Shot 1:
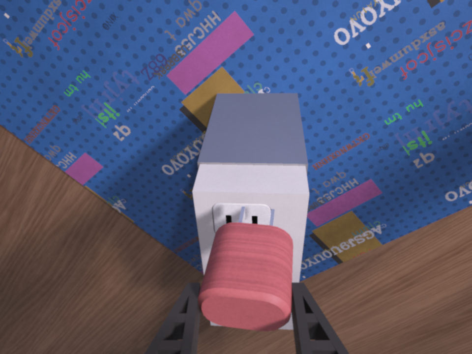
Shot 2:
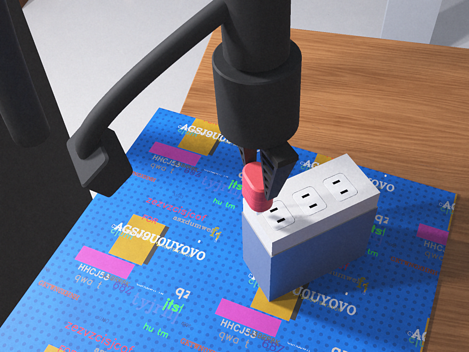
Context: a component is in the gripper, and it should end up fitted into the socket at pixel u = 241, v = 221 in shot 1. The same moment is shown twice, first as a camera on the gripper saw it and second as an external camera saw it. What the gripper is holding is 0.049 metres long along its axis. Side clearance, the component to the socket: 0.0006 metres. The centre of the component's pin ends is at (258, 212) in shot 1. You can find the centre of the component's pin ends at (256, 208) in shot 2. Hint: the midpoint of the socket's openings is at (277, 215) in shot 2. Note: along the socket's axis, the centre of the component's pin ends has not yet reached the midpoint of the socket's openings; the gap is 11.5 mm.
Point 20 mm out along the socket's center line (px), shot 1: (238, 252)
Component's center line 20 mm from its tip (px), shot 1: (252, 247)
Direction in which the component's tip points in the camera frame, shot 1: [0.15, -0.59, 0.79]
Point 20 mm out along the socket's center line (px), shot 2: (278, 201)
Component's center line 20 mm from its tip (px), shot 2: (257, 195)
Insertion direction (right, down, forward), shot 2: [0.02, 0.63, 0.77]
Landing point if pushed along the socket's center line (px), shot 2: (256, 215)
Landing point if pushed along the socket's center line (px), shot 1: (258, 195)
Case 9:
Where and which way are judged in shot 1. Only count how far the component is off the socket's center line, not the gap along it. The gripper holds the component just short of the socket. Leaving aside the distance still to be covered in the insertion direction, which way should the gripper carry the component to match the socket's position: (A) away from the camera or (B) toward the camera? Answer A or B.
A
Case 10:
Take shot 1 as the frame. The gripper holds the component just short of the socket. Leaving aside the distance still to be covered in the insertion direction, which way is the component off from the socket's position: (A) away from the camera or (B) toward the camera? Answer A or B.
B
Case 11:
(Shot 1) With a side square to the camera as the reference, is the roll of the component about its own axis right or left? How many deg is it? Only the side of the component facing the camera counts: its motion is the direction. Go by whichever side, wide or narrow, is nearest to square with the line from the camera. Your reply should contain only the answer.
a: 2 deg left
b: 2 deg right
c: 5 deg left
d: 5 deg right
c
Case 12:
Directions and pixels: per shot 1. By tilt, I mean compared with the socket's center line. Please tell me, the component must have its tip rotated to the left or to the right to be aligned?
To the left.
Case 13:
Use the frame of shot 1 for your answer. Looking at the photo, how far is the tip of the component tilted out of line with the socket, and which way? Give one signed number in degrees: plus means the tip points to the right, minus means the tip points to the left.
4°
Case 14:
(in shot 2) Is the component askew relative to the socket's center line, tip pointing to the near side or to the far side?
Far side
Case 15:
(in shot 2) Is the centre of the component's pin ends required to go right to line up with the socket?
Yes
